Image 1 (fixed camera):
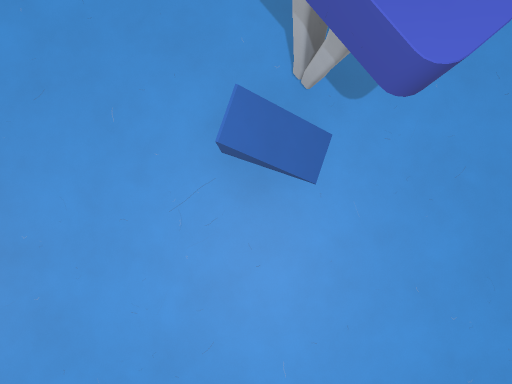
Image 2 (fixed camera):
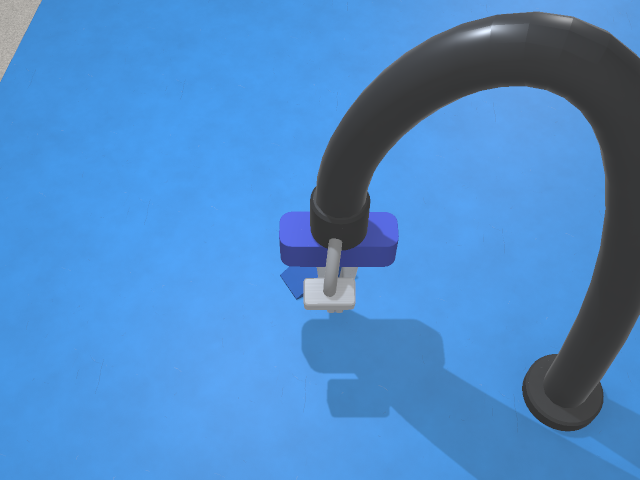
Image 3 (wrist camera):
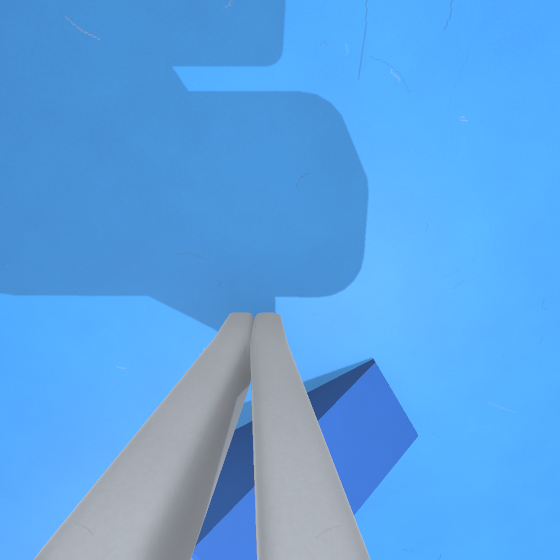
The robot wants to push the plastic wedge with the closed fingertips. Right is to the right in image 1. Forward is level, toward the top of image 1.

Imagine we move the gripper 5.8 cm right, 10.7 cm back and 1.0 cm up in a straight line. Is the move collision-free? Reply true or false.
true
